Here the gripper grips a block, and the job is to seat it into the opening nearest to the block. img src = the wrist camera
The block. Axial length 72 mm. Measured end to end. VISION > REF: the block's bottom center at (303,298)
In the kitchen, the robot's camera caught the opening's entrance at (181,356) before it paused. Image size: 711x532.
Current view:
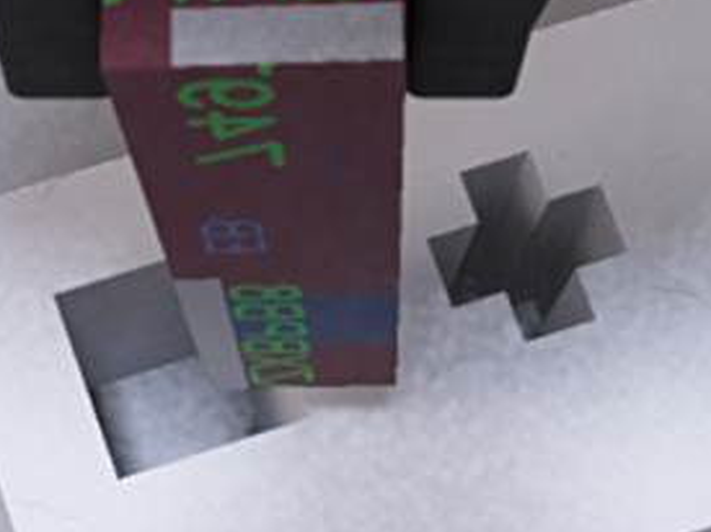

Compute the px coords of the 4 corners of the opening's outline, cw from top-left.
(52,294), (243,234), (311,417), (117,481)
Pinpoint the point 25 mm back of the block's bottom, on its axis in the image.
(290,206)
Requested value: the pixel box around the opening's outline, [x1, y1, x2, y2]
[52, 234, 311, 481]
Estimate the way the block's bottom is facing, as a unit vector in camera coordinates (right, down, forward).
[0.06, 0.15, 0.99]
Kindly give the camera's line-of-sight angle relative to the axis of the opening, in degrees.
17.9
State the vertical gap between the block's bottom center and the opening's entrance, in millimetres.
13.3
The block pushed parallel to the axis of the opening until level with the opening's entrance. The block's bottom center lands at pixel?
(293,341)
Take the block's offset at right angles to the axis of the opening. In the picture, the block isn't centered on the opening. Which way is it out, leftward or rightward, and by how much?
Rightward, 11.2 mm
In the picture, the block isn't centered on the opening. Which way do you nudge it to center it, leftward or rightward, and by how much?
Leftward, 11.2 mm
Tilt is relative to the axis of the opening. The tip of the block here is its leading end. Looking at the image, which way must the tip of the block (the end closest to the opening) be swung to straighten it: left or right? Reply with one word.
left
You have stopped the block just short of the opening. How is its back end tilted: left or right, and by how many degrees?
Left, 6.4°
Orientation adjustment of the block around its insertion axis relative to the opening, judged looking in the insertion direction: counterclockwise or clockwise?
counterclockwise
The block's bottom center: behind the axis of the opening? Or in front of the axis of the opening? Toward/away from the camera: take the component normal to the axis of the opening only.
behind
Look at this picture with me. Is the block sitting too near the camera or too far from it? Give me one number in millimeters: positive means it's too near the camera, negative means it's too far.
-3.1 mm
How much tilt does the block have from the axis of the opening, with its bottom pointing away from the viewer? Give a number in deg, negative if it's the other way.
+2.7
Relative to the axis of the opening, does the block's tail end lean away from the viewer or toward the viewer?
toward
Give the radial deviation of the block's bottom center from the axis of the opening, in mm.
11.7
